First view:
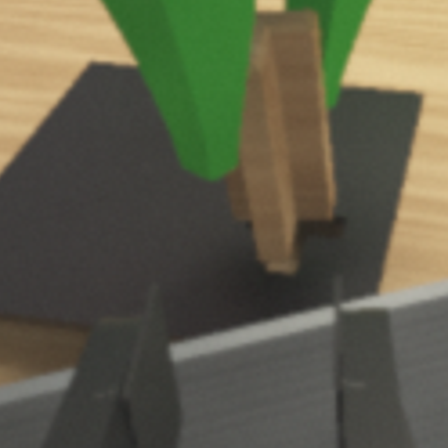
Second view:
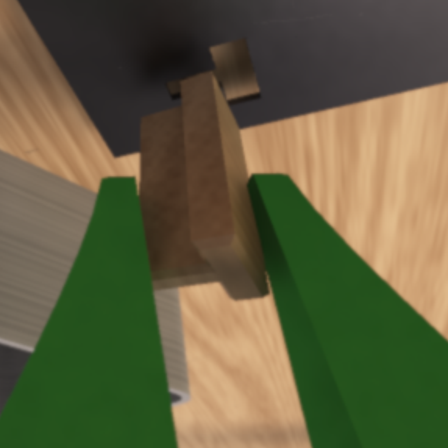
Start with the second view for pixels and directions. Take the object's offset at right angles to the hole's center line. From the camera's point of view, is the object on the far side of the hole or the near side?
The far side
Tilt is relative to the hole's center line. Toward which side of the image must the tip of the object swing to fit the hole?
Left
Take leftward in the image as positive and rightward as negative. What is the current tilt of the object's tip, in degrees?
-3.4°
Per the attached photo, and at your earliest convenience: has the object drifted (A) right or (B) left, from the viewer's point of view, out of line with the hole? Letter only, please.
B
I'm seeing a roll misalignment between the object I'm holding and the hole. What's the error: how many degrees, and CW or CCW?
5.5° CCW
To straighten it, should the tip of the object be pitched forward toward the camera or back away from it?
The tip should be pitched forward toward the camera.
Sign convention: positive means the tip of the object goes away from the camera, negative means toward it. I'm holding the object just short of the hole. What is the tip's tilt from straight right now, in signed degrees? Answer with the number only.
3.8
